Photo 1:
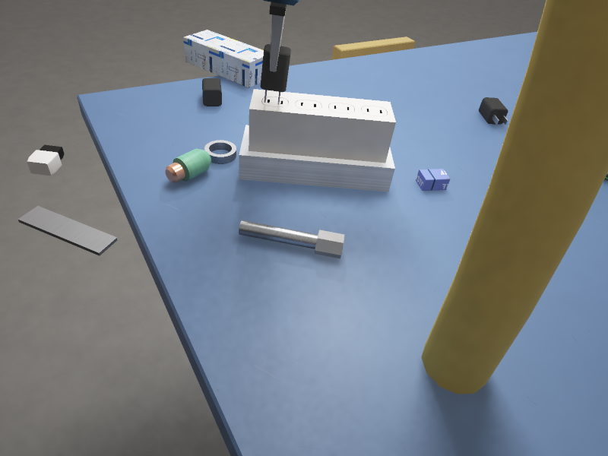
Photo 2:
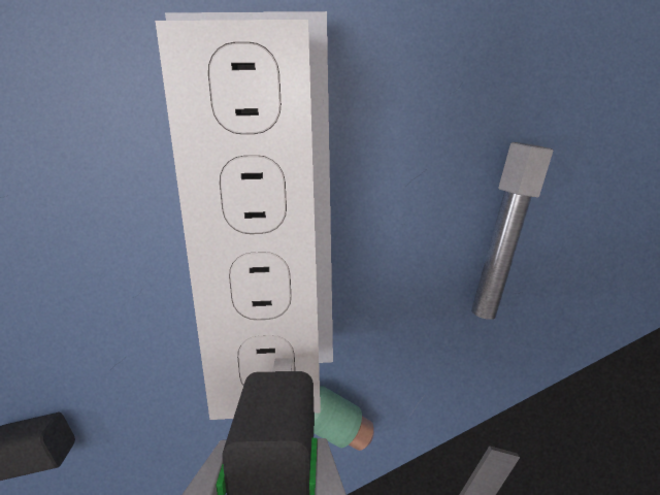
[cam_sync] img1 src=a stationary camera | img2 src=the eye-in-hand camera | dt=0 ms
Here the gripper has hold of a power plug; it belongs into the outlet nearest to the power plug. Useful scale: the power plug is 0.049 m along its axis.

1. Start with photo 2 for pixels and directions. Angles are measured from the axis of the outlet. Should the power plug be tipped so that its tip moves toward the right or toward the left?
Its tip should move toward the left.
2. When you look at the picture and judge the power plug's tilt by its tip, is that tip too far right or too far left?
The tip is too far right.
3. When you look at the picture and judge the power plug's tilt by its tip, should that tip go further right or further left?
The tip should go further left.
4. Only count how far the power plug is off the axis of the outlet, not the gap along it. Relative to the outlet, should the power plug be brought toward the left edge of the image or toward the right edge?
It should be brought toward the left edge.
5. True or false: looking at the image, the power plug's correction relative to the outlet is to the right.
False
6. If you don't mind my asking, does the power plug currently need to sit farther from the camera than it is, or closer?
closer
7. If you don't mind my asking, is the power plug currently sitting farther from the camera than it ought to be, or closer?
farther
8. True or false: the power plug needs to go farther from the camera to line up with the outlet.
False
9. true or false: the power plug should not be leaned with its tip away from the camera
true
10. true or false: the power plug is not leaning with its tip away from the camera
false
